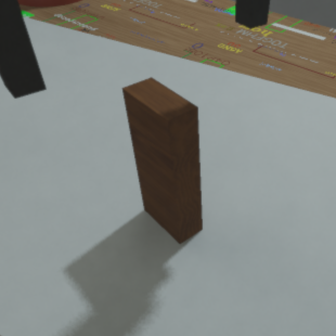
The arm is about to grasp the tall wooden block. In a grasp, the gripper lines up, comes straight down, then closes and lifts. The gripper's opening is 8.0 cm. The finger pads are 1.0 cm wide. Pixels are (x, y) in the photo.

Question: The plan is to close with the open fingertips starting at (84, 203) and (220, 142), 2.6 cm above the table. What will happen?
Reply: It's held firmly, and lifts cleanly.
